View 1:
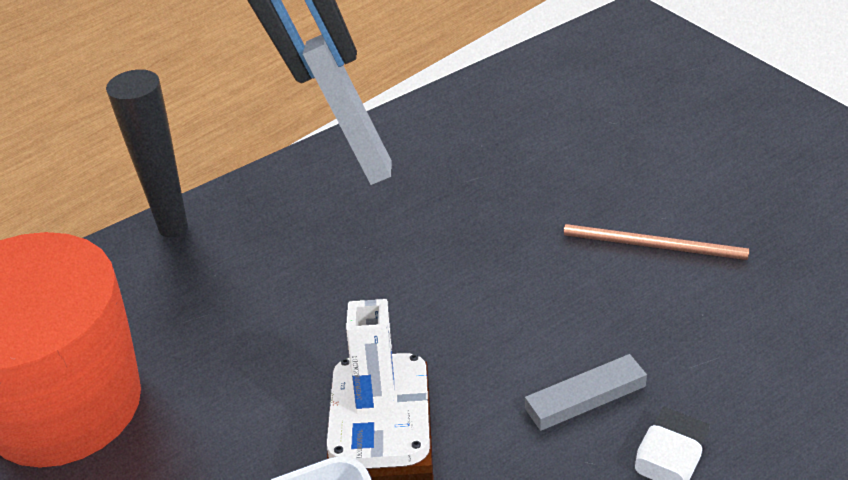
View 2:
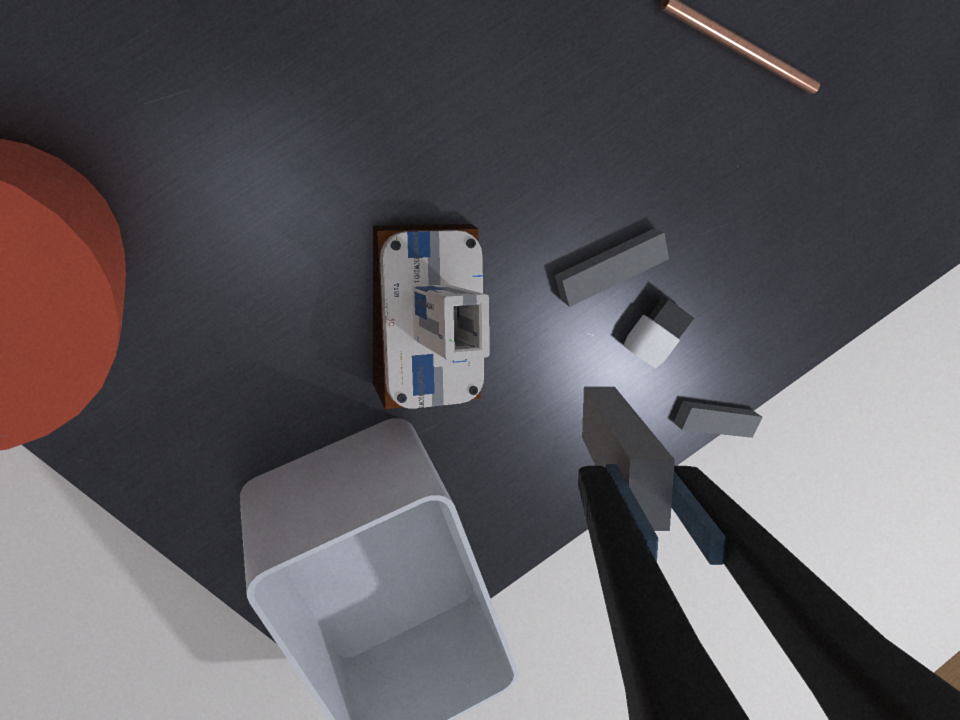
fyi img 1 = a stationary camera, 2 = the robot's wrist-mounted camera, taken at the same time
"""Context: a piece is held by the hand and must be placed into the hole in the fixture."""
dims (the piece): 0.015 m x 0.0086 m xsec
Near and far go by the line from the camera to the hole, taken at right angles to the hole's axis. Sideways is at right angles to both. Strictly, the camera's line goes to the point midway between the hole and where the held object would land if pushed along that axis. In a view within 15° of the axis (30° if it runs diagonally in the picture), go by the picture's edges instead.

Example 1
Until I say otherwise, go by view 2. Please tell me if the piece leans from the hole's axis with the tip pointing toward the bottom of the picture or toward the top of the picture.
up
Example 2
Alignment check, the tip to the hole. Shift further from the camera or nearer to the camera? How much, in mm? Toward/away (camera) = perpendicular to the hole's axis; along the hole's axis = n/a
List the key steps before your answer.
View 2: tip at (598, 412), hole at (467, 327)
View 1: tip at (381, 172), hole at (367, 314)
Let g be the gap along the axis, d the offset away from view 2's camera, and s the offset downward in view 2
s ≈ 7.0 mm
In view 2 it looks 43.0 mm out along the axis: 0.36 g + 0.93 d - 0.04 s = 43.0
In view 1 it looks 54.6 mm out along the axis: 0.85 g - 0.28 d - 0.45 s = 54.6
Solving: g = 73.9 mm, d = 17.9 mm
Answer: 17.9 mm nearer
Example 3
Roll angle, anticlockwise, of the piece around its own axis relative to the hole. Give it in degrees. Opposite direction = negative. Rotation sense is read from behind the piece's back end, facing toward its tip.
-1
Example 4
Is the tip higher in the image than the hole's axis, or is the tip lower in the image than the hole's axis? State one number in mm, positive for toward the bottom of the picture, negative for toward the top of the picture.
+7.0
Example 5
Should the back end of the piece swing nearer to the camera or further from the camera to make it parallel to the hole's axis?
further
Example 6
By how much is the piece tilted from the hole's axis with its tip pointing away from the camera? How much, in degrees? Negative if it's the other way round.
+18
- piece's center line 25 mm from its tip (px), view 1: (353, 118)
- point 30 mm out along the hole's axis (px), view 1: (360, 254)
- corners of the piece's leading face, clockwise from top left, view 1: (372, 168), (391, 160), (390, 176), (370, 184)
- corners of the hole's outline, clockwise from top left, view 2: (454, 306), (479, 304), (480, 348), (455, 350)
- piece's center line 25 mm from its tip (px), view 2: (616, 441)
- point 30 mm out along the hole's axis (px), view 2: (497, 340)
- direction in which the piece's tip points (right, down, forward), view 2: [0.00, -0.21, 0.98]
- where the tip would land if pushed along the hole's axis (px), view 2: (498, 362)
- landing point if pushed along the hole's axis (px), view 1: (395, 330)
